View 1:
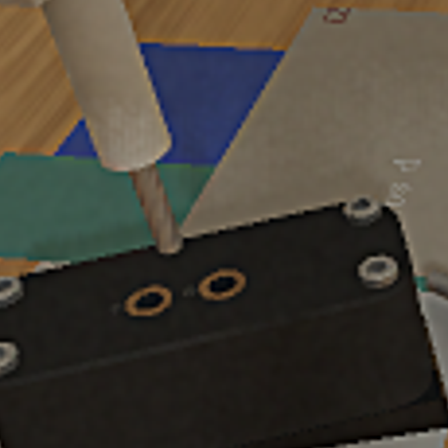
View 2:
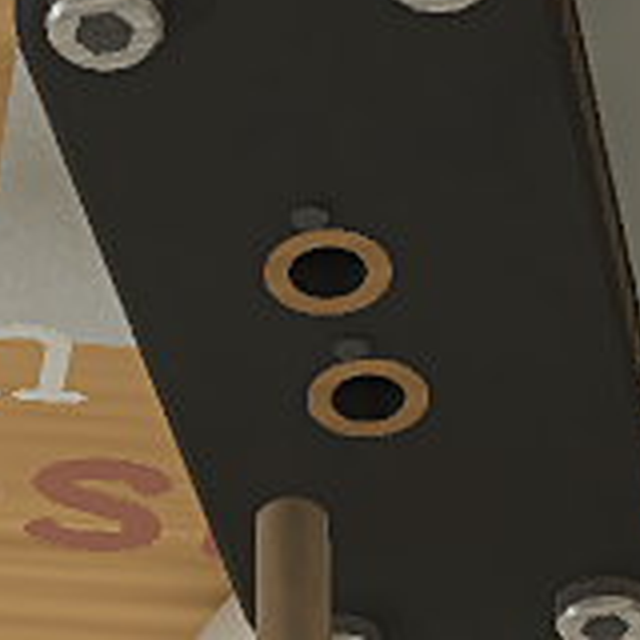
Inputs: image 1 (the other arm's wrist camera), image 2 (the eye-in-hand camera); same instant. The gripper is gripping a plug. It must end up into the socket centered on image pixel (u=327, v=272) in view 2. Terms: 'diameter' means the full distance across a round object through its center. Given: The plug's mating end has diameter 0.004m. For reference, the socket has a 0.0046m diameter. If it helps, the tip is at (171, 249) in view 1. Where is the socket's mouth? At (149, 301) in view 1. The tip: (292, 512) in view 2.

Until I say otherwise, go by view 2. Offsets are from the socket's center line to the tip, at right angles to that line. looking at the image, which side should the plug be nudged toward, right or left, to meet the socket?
right

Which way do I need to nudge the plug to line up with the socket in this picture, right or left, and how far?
Right, 3 mm

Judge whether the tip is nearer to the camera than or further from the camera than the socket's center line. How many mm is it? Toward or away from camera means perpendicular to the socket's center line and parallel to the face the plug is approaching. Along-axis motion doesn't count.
further, 7 mm

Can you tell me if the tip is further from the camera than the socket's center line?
yes

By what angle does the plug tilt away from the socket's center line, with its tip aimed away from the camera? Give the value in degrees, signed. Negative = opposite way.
+2
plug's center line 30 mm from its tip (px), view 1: (109, 78)
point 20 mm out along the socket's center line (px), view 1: (114, 196)
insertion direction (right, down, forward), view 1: [0.13, 0.79, 0.60]
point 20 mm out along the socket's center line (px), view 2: (342, 578)
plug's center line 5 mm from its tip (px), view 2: (293, 590)
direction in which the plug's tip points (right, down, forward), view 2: [0.01, -0.56, 0.83]
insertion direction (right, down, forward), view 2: [0.00, -0.58, 0.81]
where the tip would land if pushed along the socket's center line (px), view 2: (287, 350)
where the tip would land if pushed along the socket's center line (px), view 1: (189, 306)

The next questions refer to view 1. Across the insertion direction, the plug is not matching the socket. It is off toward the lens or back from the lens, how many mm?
Toward the lens, 5 mm.

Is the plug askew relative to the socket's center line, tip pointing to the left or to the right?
right
